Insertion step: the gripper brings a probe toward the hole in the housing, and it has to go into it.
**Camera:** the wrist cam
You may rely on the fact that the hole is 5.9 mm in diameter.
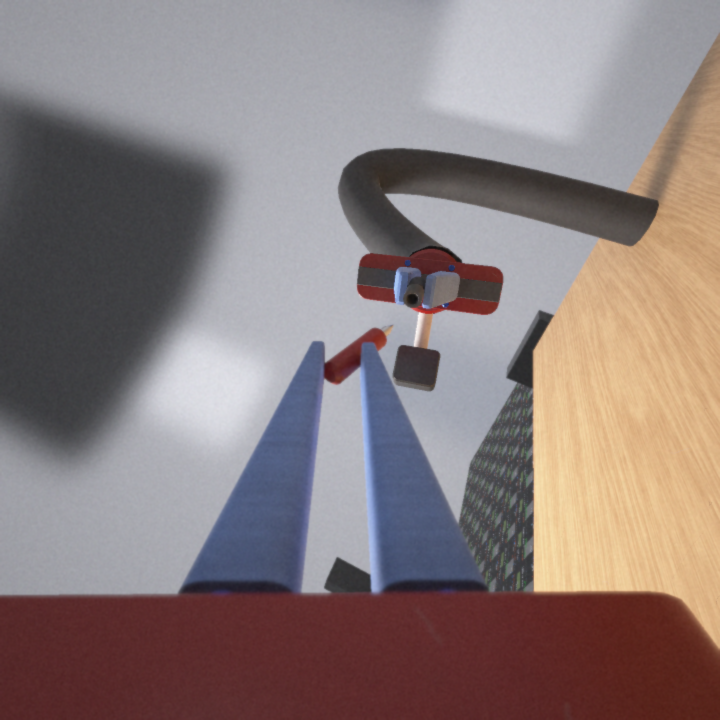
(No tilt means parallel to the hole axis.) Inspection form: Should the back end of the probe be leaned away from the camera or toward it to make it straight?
The back end should be leaned 6° toward the camera.
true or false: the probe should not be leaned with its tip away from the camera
false
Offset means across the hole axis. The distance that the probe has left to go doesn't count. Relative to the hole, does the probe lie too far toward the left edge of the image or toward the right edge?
It lies too far toward the left edge.
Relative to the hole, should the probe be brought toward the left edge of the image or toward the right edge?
It should be brought toward the right edge.
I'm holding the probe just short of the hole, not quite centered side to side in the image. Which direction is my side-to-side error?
Leftward.
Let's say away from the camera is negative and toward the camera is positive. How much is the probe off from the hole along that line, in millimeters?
-8.3 mm
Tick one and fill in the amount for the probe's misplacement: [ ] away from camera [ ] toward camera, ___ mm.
Away from camera, 8.3 mm
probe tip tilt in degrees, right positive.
17
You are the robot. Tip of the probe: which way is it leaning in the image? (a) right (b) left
a
